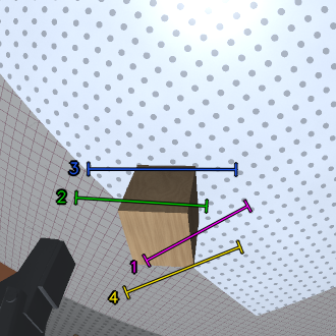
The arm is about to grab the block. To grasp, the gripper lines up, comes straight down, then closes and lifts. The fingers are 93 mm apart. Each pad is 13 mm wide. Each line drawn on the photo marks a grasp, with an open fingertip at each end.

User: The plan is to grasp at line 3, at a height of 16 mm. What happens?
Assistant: A finger catches its edge, and pushes it aside.
